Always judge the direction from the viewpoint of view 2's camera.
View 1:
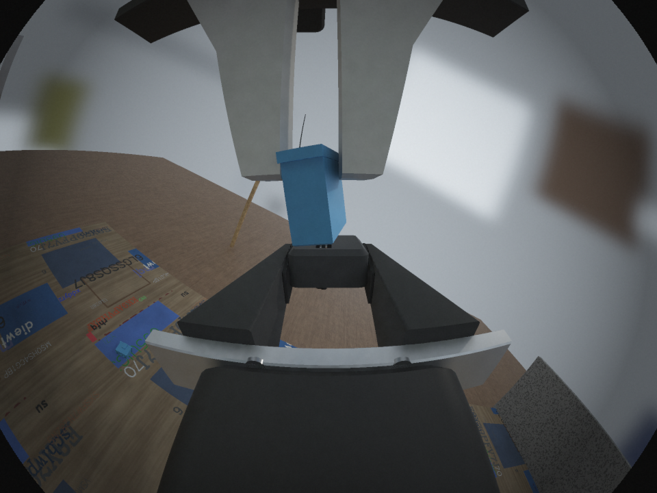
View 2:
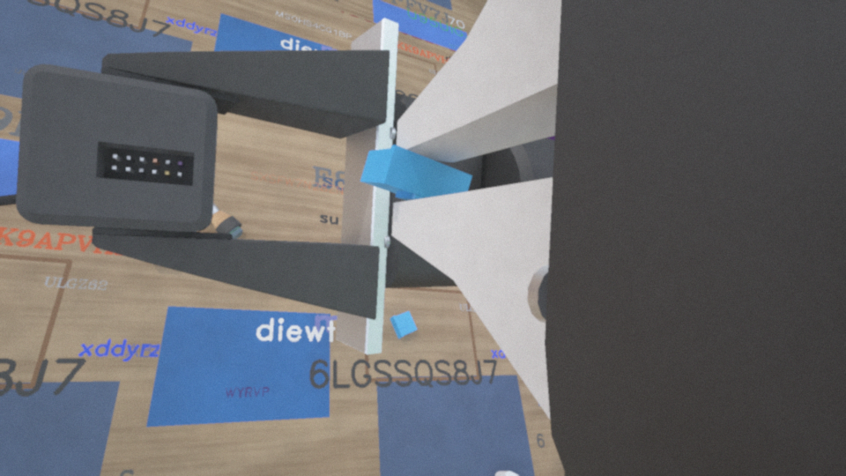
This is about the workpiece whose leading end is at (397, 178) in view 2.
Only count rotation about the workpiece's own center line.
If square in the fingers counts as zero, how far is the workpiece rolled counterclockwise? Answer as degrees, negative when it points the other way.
-12
